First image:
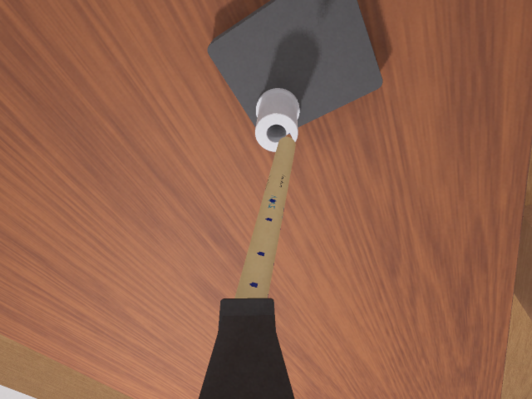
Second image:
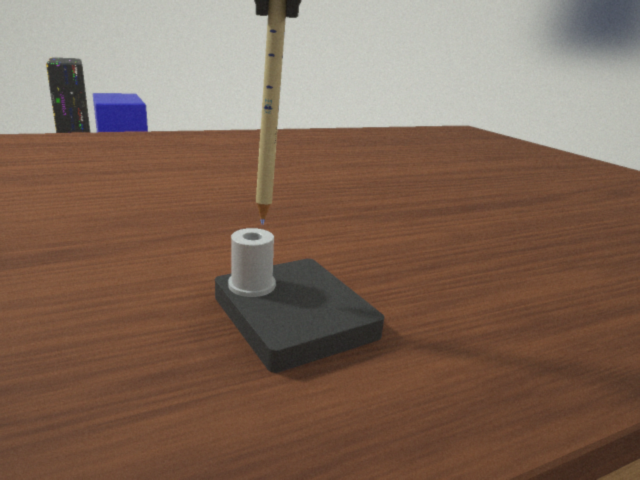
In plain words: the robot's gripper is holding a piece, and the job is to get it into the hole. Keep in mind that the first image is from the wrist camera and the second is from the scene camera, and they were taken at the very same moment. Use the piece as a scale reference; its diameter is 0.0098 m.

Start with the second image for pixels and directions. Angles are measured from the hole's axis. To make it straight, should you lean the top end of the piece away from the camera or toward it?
toward

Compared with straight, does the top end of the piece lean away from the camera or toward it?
away

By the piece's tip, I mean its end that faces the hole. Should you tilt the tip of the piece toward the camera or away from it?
away

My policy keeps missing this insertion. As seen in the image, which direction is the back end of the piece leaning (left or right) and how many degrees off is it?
Right, 3 degrees

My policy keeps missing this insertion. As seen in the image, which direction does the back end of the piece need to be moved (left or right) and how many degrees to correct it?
Left, 3 degrees

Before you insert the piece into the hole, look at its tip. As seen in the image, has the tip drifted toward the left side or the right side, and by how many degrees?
The left side, 3 degrees

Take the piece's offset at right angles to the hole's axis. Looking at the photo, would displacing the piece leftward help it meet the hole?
Yes

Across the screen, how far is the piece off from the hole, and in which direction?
6 mm to the right

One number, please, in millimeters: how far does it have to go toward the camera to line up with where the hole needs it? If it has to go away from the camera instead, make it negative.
-8 mm

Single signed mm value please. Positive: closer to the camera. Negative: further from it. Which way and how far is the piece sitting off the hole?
8
